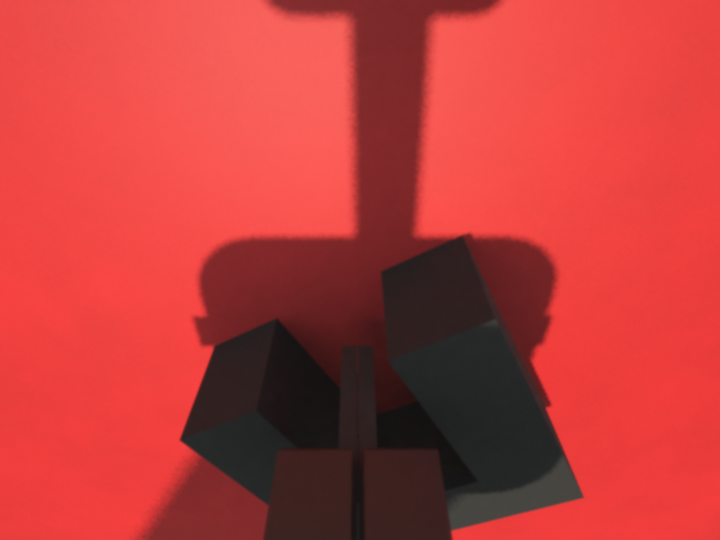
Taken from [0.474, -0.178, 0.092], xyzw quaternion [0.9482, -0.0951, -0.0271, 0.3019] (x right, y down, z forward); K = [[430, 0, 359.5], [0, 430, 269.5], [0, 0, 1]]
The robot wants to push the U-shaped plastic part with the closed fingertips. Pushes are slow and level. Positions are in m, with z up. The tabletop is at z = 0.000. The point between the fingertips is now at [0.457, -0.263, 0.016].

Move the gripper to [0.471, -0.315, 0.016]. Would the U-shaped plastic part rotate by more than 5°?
No

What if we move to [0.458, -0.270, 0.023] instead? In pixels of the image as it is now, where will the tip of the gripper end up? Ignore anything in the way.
[368, 412]

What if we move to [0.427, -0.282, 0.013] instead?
[273, 422]

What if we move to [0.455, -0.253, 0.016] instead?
[342, 347]

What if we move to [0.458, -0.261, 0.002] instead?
[358, 331]
